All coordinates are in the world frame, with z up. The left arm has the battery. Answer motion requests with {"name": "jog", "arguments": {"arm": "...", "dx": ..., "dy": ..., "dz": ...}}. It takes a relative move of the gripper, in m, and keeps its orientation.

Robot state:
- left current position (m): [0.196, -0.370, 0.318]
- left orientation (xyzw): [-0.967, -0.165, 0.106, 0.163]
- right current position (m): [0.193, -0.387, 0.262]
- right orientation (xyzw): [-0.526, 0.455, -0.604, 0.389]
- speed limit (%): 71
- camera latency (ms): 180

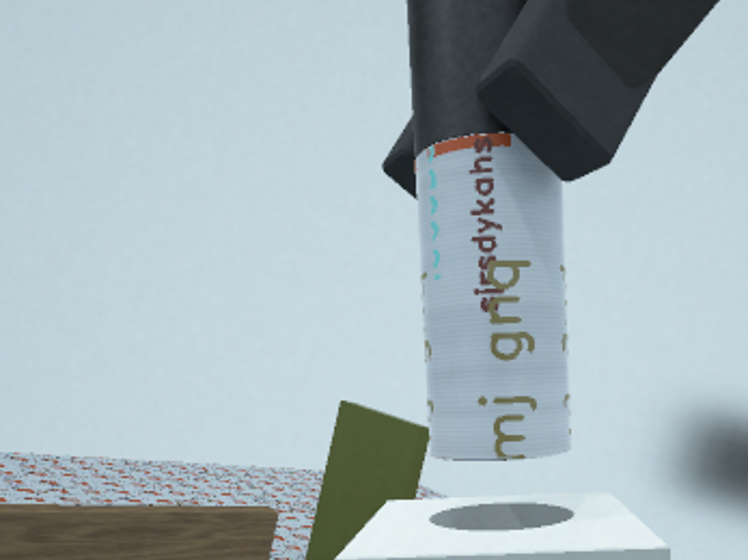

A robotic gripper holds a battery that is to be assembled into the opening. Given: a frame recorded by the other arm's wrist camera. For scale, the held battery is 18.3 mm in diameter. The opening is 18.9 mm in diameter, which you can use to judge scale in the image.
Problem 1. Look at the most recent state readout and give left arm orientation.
[-0.967, -0.165, 0.106, 0.163]
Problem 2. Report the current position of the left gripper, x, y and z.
[0.196, -0.370, 0.318]
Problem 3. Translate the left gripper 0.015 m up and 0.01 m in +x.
{"name": "jog", "arguments": {"arm": "left", "dx": 0.010, "dy": 0.000, "dz": 0.015}}
